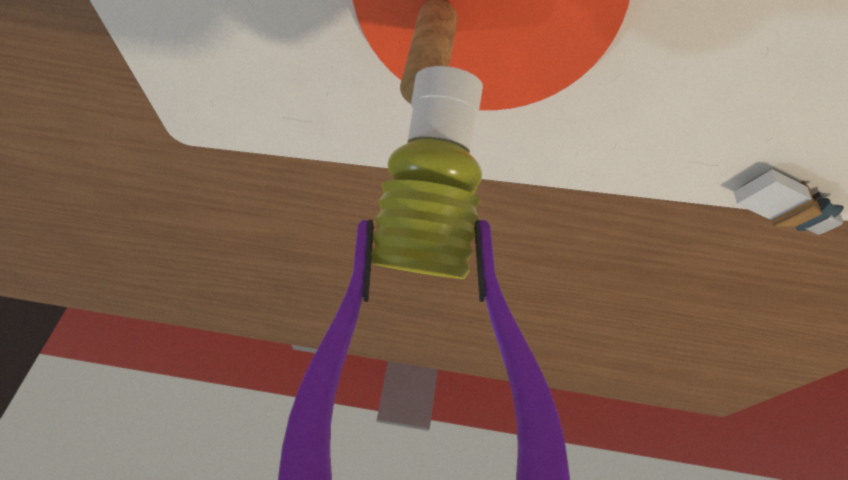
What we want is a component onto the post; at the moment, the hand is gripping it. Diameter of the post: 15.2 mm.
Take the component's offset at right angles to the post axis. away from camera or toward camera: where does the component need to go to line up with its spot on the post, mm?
away from camera, 13.2 mm
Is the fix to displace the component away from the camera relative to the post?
Yes
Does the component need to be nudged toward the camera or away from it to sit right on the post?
Away from it
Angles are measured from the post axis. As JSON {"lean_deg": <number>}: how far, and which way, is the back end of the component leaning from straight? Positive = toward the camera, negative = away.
{"lean_deg": -27}
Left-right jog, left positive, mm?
7.9 mm
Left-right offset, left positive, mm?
-7.9 mm
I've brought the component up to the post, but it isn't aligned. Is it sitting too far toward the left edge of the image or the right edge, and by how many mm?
The right edge, 7.9 mm
